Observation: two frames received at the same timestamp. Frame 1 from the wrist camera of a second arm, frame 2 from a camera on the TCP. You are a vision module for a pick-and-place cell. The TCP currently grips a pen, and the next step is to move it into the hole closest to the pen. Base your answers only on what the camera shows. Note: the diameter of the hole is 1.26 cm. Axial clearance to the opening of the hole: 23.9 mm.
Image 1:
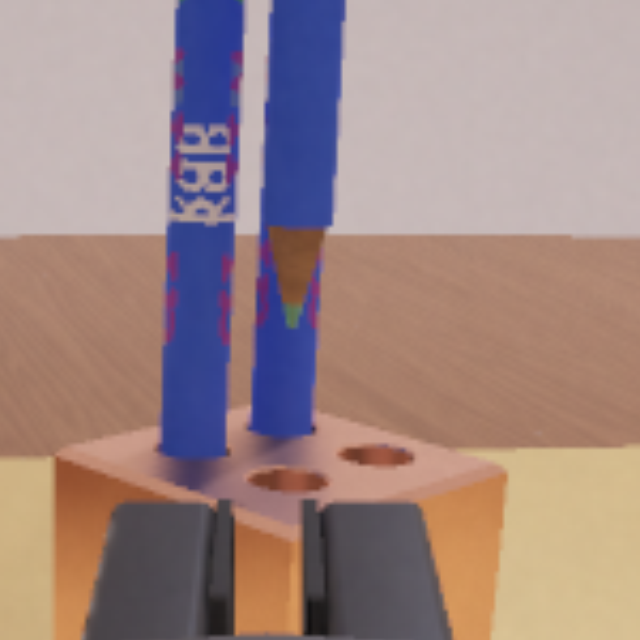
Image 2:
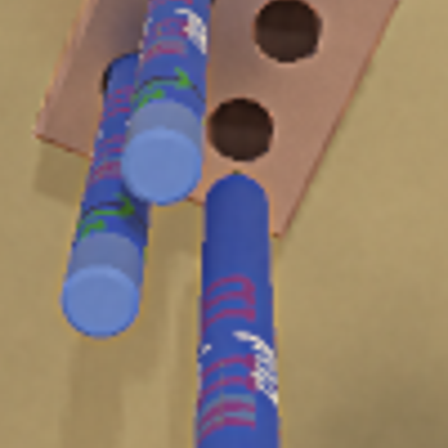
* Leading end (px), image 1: [291, 328]
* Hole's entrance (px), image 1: [288, 478]
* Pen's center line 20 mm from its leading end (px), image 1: [298, 198]
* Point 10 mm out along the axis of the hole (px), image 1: [291, 417]
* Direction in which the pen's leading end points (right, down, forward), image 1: [-0.05, 0.96, 0.27]
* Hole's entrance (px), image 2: [240, 130]
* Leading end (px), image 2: [236, 172]
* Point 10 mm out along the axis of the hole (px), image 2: [240, 147]
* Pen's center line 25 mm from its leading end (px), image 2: [236, 222]
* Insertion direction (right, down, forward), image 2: [0.01, -0.39, 0.92]
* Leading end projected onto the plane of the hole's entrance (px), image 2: [235, 130]
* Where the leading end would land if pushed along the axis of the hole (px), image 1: [283, 477]
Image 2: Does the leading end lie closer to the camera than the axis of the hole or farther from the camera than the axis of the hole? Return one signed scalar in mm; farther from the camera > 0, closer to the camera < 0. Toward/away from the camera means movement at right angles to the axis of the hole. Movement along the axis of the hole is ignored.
-0.1
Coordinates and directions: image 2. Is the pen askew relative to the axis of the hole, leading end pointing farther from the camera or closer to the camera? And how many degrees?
0°
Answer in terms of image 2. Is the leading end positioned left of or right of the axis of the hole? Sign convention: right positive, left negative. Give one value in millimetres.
-0.8
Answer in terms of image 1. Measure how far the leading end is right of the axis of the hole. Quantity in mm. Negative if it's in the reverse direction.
-0.8
